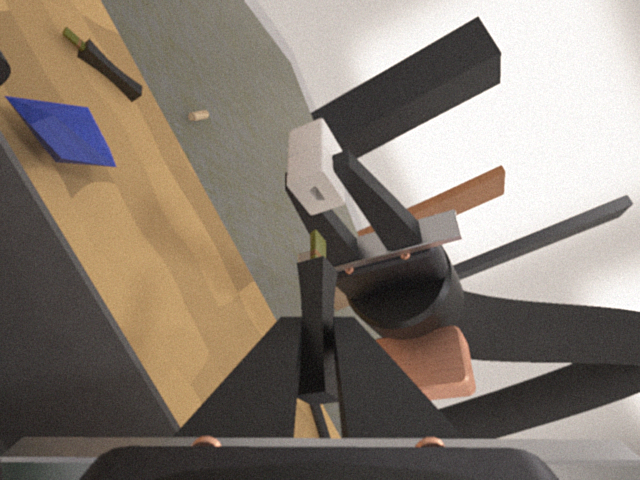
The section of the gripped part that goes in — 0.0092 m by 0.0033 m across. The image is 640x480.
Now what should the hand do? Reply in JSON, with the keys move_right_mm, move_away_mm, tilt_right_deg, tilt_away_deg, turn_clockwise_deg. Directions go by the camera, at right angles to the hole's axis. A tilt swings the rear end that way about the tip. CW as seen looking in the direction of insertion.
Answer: {"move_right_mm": -0.2, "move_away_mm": 0.0, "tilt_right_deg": 0, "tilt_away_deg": 0, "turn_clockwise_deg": 0}
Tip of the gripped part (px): (317, 236)
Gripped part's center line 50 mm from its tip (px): (318, 360)
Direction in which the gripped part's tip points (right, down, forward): [0.00, -0.81, 0.58]
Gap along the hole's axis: 22.3 mm
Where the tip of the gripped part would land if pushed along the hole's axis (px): (317, 194)
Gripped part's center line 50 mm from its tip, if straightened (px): (317, 360)
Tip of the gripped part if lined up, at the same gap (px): (316, 236)
